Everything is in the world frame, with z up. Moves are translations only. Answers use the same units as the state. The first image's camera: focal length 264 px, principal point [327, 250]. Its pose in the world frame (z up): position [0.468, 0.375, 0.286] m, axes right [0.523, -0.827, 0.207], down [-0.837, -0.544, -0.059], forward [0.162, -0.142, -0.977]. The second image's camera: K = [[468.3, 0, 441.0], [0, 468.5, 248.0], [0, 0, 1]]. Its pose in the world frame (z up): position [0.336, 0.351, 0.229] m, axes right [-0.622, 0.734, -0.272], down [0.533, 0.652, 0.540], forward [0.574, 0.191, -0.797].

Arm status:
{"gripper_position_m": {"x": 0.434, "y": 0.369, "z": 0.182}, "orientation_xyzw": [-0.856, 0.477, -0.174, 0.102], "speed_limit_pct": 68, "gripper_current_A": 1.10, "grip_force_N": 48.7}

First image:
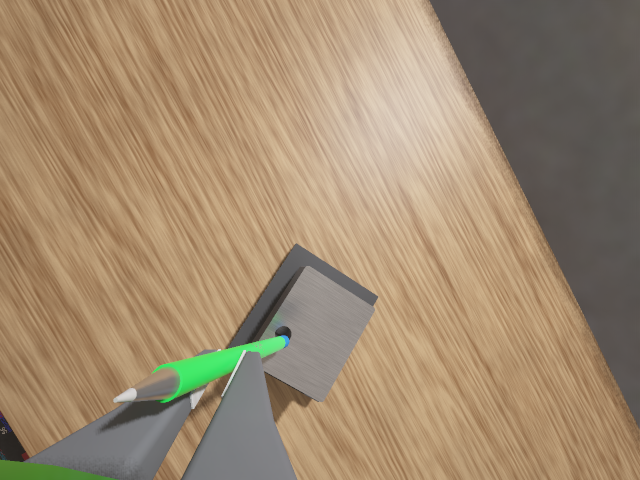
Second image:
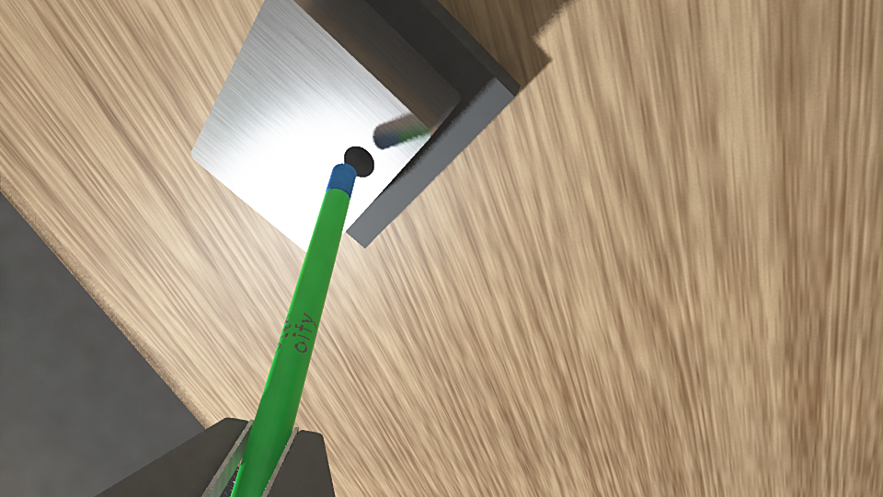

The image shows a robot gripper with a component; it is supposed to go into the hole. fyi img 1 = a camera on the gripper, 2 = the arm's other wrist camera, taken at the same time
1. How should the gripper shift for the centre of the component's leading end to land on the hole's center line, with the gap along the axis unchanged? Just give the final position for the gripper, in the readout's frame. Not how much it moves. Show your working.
Now at {"x": 0.434, "y": 0.369, "z": 0.182}
Move by {"x": 0.002, "y": 0.001, "z": 0.000}
x: 0.434 + 0.002 = 0.436
y: 0.369 + 0.001 = 0.370
z: 0.182 + 0.000 = 0.182
Final answer: {"x": 0.436, "y": 0.370, "z": 0.182}

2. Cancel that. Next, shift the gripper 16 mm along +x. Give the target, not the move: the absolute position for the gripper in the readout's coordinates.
{"x": 0.450, "y": 0.369, "z": 0.182}
